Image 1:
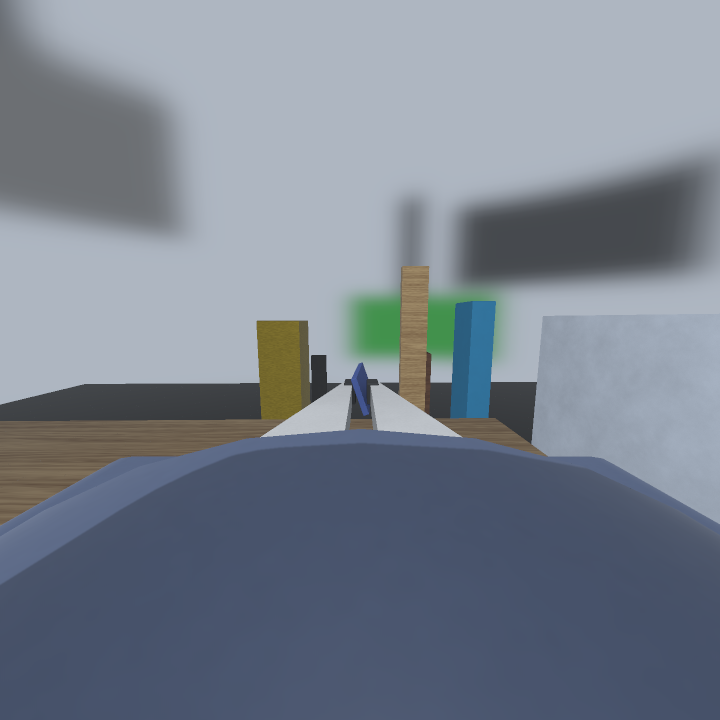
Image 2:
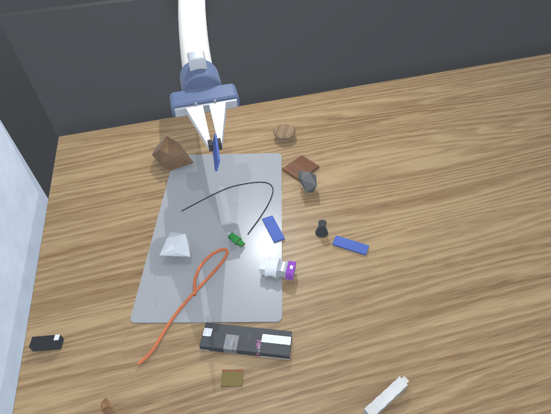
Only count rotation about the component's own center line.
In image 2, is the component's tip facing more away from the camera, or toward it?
toward
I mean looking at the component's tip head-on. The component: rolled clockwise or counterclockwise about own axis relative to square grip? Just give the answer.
clockwise
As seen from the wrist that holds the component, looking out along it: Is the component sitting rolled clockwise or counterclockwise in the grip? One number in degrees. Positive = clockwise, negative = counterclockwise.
-19
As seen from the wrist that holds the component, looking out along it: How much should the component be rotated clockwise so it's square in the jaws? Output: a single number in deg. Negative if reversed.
19
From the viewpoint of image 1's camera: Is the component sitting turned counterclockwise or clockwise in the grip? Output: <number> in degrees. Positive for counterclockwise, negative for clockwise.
19
